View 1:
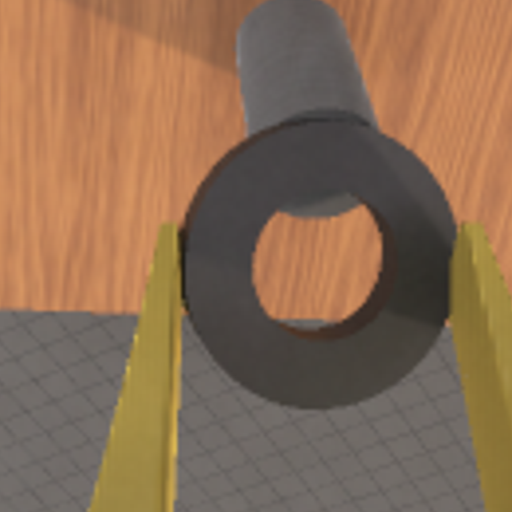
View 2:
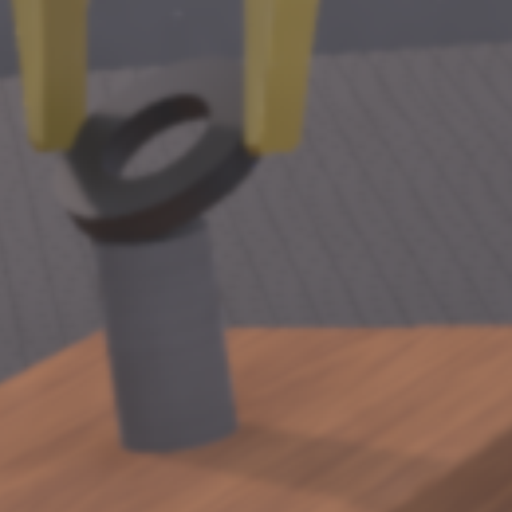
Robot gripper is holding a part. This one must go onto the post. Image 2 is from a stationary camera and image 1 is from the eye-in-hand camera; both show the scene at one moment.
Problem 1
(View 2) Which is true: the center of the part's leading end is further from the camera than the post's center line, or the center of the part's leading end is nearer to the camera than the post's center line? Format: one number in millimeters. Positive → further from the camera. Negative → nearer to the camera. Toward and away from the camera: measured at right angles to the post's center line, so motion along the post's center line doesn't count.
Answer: 6.5

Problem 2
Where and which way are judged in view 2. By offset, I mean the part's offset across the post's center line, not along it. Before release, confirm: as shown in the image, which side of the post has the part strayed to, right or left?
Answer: Right

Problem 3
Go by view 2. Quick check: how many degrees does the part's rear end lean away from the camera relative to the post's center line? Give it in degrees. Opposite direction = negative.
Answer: -23
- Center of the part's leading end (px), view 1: [313, 255]
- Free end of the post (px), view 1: [320, 165]
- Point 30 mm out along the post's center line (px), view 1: [356, 317]
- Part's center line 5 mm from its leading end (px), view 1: [324, 263]
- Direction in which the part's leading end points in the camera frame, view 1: [-0.22, 0.00, 0.98]
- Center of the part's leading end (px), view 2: [173, 161]
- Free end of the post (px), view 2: [149, 231]
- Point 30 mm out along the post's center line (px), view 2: [124, 55]
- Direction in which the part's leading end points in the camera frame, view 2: [0.41, 0.76, 0.50]
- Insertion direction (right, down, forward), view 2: [0.13, 0.99, 0.11]
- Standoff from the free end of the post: 9.8 mm
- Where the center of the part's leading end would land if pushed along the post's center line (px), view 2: [181, 218]
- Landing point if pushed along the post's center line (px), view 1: [304, 211]

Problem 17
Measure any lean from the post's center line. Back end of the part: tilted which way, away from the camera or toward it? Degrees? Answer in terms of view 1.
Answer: Toward the camera, 27°

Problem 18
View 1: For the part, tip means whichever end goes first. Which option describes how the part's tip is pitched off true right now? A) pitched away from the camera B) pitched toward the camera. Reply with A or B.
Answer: A

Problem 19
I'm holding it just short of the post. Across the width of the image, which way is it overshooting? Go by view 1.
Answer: To the left.

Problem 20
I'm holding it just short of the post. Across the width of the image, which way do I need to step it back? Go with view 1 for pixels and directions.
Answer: To the right.
